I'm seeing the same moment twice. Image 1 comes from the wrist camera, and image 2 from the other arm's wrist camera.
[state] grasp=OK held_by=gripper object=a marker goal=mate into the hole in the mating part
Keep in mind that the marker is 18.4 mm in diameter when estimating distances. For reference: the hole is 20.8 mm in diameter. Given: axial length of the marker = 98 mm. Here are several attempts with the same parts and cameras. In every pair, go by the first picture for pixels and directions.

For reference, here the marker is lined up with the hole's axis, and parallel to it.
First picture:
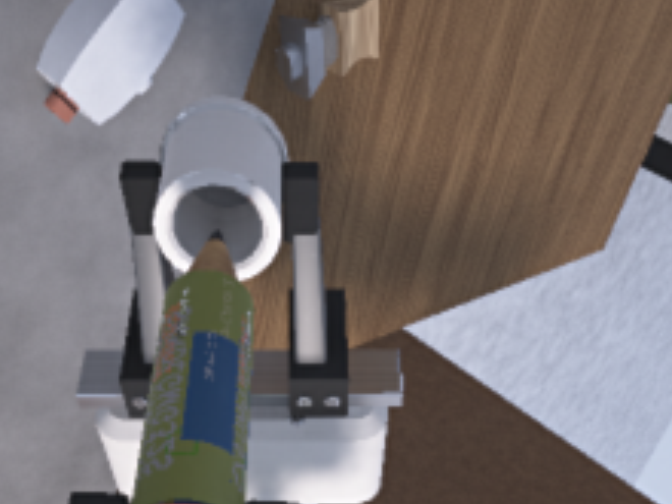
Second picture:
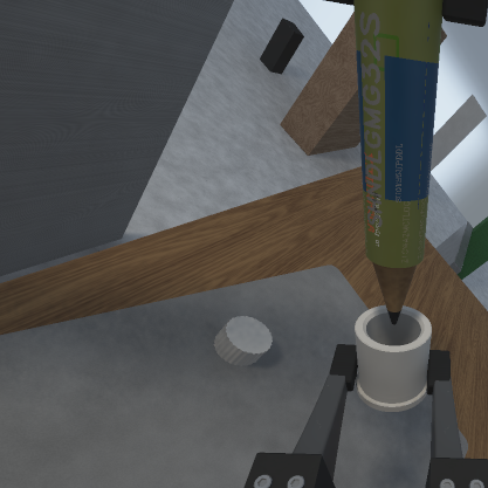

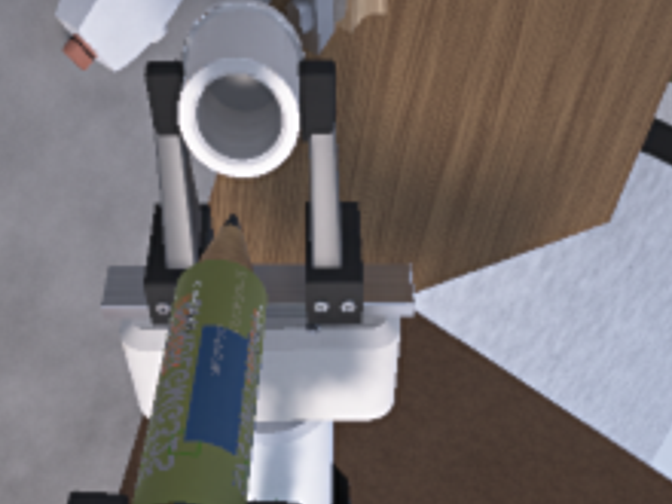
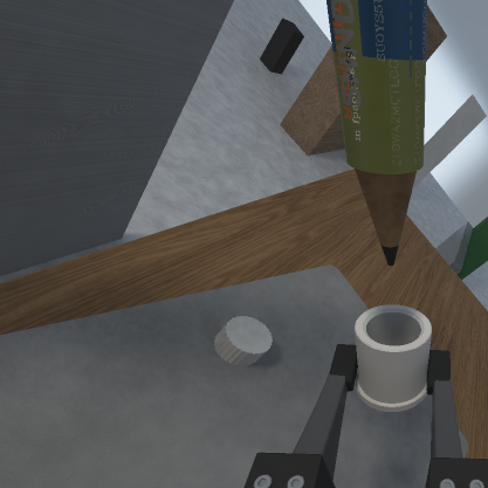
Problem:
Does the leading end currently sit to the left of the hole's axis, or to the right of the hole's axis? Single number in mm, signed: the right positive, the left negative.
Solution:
+1
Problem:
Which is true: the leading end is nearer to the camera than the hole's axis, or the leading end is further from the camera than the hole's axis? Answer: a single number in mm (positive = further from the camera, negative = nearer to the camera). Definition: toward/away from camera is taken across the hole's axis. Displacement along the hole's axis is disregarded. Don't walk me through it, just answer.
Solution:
+8
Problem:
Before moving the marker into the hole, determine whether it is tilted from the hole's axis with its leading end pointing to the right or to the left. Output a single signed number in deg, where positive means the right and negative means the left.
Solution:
+2.2
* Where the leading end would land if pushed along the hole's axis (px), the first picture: [239, 152]
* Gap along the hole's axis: 30 mm

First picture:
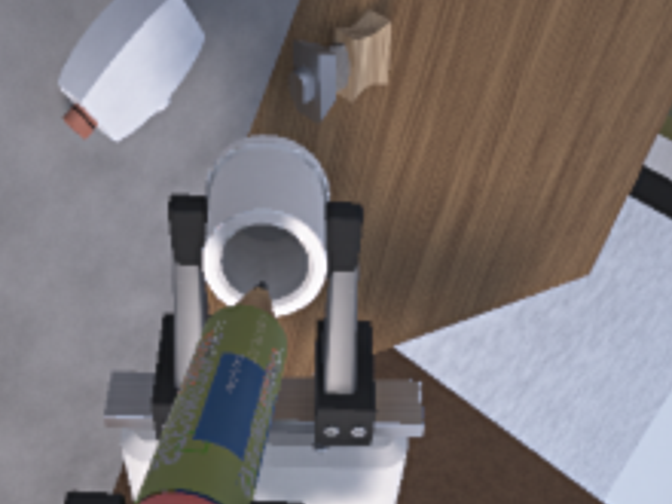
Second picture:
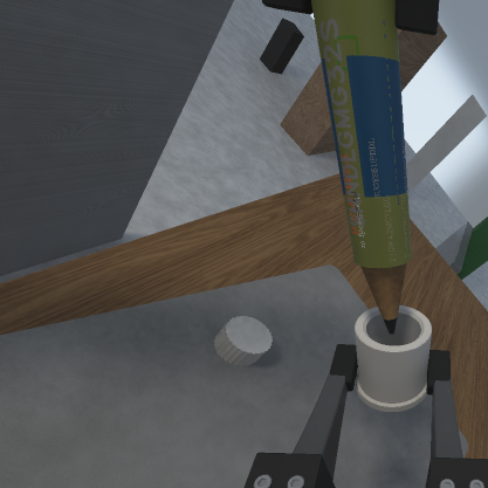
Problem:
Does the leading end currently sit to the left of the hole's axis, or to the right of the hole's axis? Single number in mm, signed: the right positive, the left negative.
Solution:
0
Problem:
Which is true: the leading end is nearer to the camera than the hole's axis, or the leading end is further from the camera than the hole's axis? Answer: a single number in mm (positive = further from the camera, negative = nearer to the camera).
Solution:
+5
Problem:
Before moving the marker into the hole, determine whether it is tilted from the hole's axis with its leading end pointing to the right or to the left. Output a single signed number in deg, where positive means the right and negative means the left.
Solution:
+7.0
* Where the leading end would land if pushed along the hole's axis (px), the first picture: [263, 284]
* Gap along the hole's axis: 0 mm
